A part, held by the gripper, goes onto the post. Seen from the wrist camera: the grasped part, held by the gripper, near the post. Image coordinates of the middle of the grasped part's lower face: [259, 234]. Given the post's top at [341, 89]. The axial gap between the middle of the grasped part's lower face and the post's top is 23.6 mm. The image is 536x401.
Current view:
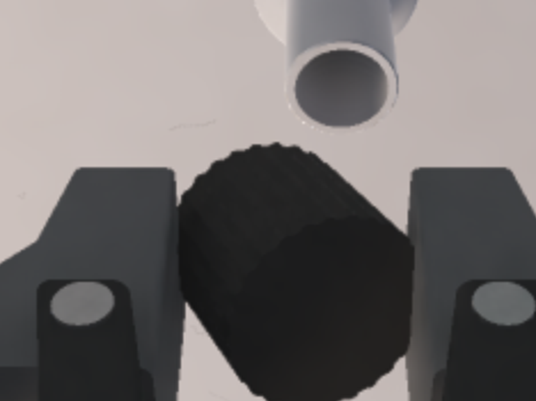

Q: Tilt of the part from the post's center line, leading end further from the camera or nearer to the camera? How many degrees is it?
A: 13° further
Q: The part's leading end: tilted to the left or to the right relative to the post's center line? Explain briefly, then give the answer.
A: Leading end at [259, 234]
10 mm back along its center line: [301, 282]
If it were straight, that would be at [256, 309]
The difference has a component of 45.1 px to the right
At about 11.42 px/mm, that's 45.1 / 11.42 = 3.9 mm
Its back end leans asin(3.9 / 10) = 23° that way, so its leading end points to the left
Answer: left
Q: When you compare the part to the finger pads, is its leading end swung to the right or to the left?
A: left
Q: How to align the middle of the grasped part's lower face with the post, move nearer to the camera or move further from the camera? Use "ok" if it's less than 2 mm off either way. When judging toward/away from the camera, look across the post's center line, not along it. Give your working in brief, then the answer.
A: Leading end at [259, 234], post at [341, 89]
Gap along the axis ≈ 23.6 mm
Pushed straight on, it lands at [263, 90]
Its miss has a component of 0.6 px further from the camera
Scale that way ≈ 7.69 px/mm
Offset = 0.6 / 7.69 = 0.1 mm
Answer: ok
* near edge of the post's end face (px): [342, 40]
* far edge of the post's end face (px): [341, 135]
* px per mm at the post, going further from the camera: 7.7
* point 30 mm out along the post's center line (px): [351, 279]
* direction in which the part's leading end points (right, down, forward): [-0.39, -0.43, 0.81]
